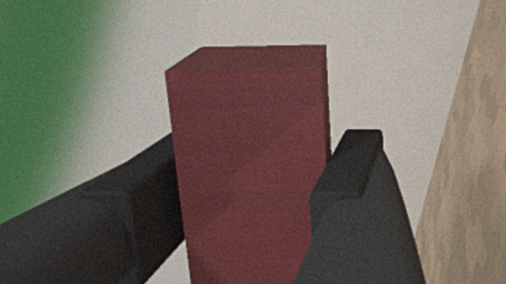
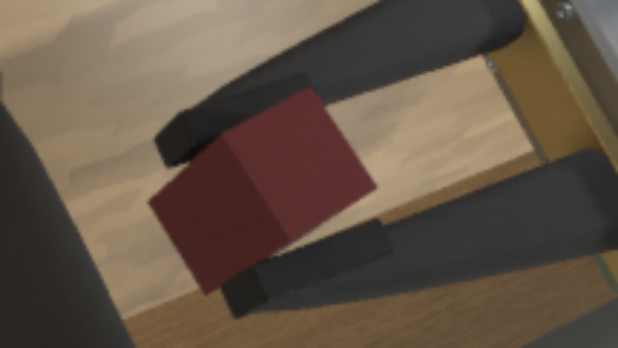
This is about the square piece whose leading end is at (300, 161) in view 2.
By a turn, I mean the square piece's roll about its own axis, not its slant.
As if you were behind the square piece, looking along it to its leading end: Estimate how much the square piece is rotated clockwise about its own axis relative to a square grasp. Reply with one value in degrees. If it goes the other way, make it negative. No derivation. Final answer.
+8.8
